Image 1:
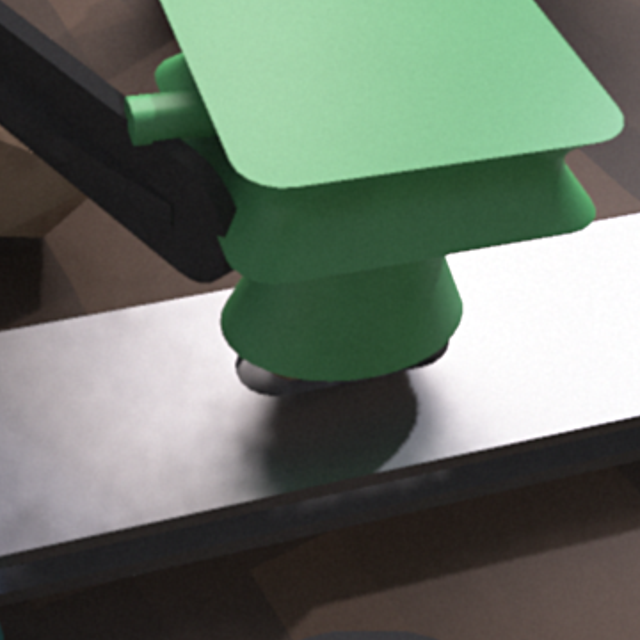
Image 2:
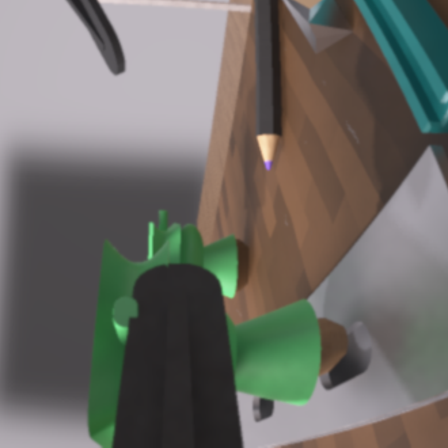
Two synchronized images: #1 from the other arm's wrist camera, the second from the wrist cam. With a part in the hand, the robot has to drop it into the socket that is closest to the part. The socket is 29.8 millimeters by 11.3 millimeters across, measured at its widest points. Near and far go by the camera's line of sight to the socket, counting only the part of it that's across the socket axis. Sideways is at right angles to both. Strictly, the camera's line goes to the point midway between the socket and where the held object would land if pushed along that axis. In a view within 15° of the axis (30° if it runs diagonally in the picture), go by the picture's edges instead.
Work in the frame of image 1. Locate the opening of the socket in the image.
(343, 351)
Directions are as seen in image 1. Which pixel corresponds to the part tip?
(338, 352)
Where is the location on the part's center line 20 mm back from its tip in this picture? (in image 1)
(354, 241)
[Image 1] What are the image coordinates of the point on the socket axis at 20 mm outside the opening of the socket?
(344, 242)
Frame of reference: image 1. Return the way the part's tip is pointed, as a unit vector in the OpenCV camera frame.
[-0.11, 0.72, 0.68]
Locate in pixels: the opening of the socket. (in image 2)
(341, 358)
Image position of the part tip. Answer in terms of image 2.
(333, 350)
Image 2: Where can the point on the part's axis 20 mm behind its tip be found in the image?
(243, 358)
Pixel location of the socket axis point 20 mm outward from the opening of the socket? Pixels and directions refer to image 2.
(254, 367)
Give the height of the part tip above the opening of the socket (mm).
2
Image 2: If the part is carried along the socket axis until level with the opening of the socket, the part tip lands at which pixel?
(342, 349)
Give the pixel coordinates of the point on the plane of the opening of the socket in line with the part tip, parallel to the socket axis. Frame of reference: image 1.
(338, 362)
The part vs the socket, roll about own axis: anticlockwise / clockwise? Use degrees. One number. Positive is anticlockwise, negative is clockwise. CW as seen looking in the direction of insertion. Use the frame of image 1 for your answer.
4.1
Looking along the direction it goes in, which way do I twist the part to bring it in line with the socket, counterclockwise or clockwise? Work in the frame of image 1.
Twist it 4.1° clockwise.
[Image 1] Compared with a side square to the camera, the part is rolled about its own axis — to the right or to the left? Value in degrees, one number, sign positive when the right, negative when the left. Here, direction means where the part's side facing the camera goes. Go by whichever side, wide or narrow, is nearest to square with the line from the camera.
24.7
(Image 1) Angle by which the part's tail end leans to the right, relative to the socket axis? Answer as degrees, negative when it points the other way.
5.3
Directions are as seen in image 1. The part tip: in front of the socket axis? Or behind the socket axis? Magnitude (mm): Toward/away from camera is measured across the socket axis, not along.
2 mm in front
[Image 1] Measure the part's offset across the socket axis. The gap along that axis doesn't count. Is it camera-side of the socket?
Yes.
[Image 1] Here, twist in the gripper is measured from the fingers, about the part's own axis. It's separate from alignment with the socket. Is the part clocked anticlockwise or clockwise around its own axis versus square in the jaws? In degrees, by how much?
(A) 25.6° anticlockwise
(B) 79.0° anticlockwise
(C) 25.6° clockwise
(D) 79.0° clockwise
C
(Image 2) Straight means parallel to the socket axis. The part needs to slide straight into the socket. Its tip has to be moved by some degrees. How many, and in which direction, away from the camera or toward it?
5.3 degrees, away from the camera.
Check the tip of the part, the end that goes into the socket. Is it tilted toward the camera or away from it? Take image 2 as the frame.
Toward the camera
